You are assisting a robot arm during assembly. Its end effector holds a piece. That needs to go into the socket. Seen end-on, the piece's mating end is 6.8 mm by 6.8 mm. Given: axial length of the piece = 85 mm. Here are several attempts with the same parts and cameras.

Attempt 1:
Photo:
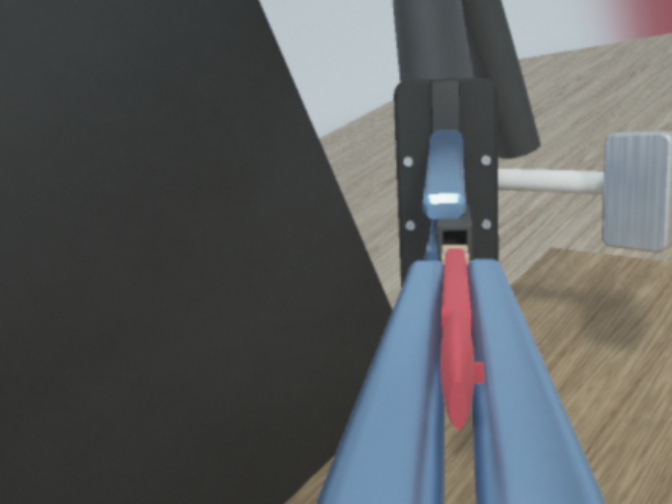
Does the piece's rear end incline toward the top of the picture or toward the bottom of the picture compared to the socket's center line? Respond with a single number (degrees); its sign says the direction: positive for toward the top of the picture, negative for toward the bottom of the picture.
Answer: 0
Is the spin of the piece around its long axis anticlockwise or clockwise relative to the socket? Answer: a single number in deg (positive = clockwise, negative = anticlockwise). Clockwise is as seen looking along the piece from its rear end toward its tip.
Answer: 0
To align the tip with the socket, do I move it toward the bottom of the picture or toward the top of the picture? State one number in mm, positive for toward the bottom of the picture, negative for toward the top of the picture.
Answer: 0.0
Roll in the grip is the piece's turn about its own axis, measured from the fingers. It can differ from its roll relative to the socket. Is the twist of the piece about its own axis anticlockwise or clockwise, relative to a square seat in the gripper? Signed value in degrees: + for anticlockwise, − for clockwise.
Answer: 0
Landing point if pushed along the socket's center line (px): (455, 242)

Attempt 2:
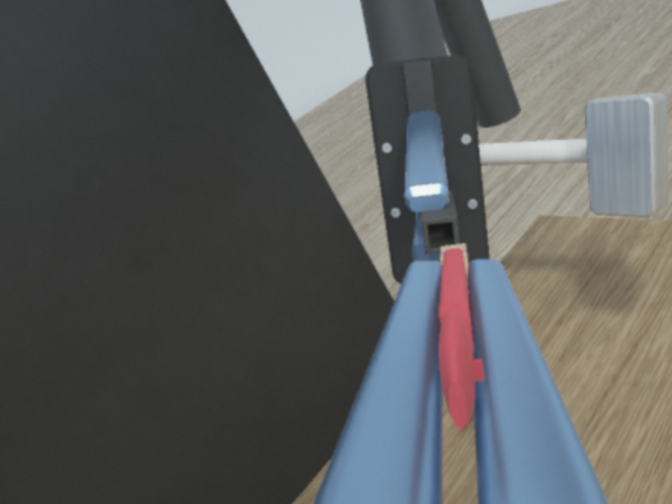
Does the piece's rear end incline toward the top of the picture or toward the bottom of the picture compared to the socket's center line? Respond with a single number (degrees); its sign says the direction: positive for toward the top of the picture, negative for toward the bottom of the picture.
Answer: 3
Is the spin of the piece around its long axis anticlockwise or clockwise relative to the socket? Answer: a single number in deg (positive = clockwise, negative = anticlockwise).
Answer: -2
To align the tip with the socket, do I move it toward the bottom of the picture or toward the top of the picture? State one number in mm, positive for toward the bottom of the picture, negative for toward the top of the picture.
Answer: -2.2
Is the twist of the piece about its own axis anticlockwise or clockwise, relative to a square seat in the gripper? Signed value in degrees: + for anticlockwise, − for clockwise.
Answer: 7
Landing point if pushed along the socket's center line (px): (453, 242)

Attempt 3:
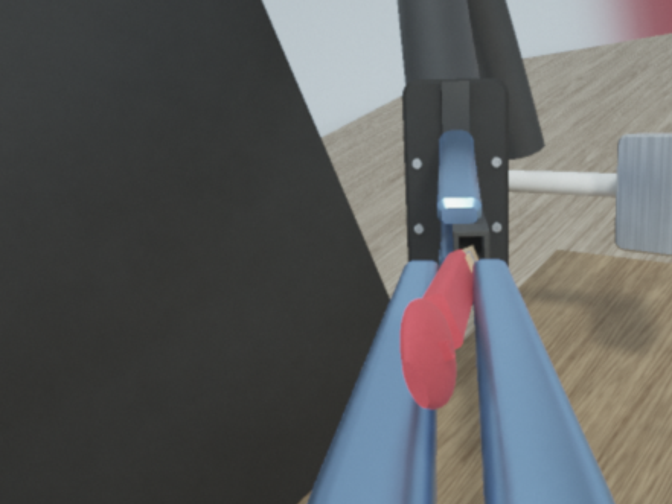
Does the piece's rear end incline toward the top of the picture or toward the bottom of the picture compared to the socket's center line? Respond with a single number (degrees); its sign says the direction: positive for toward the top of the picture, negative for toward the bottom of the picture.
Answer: 3
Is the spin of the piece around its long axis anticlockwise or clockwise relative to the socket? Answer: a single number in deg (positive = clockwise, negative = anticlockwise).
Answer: -22
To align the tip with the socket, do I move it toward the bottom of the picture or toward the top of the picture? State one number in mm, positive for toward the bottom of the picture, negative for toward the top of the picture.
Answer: -0.8
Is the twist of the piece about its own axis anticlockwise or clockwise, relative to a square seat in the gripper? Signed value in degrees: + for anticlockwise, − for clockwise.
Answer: 22
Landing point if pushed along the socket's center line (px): (465, 251)

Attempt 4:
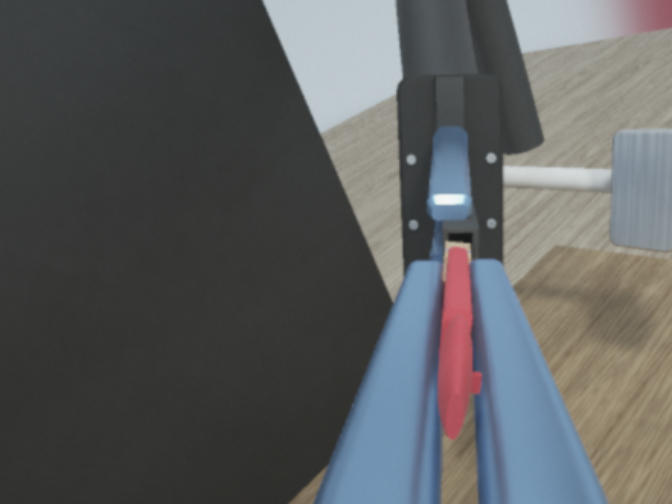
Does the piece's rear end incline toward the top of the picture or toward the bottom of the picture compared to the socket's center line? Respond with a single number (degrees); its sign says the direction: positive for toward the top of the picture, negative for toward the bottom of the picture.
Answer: -1
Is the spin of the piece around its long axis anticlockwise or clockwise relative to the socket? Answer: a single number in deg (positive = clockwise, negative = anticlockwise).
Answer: 7
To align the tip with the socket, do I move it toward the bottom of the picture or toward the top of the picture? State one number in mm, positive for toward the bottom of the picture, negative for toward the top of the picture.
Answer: 0.4
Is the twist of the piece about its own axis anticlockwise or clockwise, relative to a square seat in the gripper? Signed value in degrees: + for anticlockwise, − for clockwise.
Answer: -7
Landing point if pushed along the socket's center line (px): (456, 244)

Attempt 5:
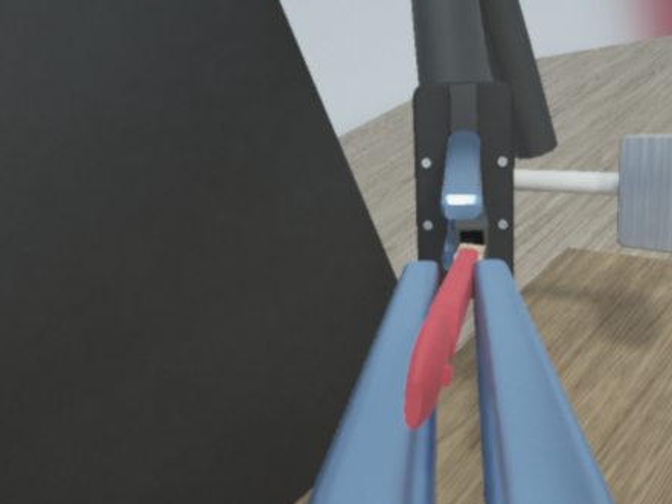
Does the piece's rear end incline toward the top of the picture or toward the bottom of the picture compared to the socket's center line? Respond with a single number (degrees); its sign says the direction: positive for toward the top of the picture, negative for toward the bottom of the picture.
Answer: 0
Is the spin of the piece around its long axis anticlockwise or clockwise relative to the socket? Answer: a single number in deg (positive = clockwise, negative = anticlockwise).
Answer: 6
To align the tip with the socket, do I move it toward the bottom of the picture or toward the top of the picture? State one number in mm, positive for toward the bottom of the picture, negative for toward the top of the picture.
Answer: 1.5
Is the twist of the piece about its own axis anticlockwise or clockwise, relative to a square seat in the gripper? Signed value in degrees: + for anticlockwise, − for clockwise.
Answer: -6
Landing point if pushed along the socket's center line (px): (471, 238)

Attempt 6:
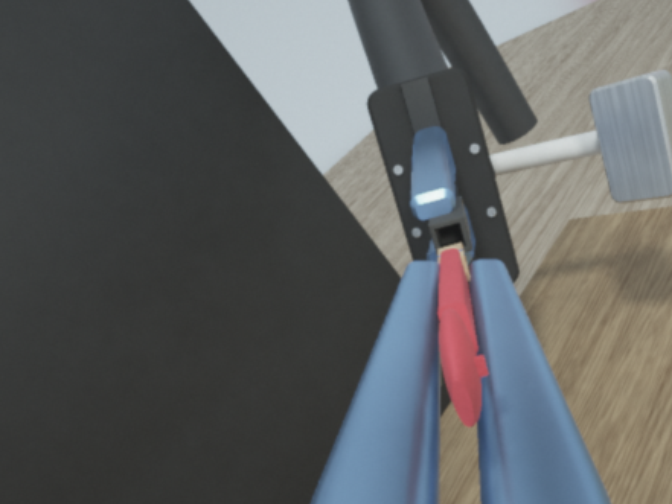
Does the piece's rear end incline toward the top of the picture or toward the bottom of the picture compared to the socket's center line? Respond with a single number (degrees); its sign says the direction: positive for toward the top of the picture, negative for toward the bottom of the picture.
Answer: 0
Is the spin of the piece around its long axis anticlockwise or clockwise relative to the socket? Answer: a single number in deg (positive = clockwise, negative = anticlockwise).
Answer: 0
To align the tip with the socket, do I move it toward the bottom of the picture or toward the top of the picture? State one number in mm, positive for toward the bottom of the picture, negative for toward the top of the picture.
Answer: -2.8
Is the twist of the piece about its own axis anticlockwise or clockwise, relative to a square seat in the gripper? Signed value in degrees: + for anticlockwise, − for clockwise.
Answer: 15
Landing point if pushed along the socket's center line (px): (453, 247)

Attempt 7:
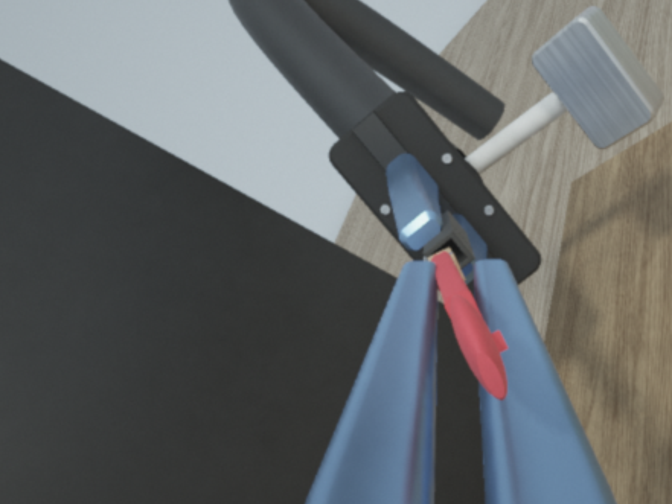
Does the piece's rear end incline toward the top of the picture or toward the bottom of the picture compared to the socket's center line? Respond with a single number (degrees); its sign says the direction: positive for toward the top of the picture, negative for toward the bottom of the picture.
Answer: 3
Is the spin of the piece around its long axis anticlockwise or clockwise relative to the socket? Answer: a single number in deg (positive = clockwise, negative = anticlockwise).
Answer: 14
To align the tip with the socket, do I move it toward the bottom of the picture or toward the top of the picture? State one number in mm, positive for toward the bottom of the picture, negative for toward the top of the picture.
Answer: -0.3
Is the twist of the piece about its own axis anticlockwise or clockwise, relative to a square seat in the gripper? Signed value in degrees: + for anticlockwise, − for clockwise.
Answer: 24
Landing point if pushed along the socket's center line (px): (443, 257)

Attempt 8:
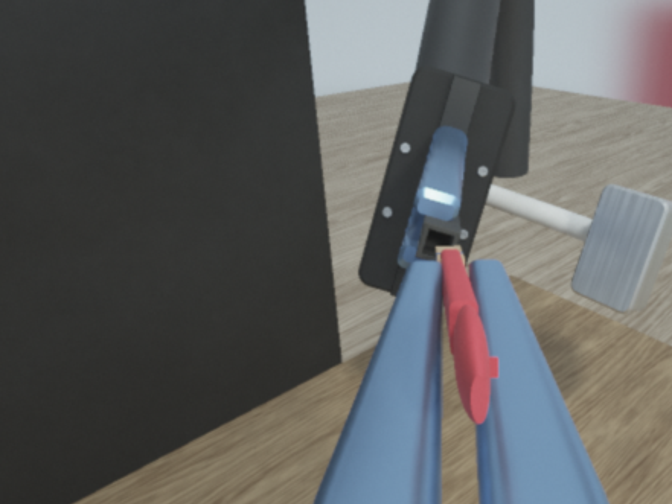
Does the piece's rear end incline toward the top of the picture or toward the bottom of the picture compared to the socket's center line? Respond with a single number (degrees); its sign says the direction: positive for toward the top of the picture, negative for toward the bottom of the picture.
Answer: 1
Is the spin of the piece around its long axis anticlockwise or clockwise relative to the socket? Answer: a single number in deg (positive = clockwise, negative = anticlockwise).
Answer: -18
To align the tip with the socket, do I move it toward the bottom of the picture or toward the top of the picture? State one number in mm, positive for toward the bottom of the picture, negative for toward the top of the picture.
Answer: -2.0
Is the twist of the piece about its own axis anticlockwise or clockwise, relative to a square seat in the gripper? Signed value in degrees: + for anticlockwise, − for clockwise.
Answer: 0
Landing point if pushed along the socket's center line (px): (448, 251)
